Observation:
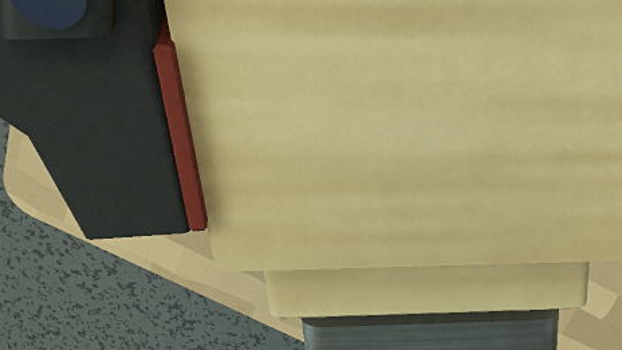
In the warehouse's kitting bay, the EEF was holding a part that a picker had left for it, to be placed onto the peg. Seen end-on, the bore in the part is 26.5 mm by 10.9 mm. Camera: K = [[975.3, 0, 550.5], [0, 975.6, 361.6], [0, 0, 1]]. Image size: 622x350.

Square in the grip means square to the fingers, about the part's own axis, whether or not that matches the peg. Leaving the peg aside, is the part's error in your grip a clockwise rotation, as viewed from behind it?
Yes
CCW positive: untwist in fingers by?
+6°
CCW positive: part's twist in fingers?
-6°
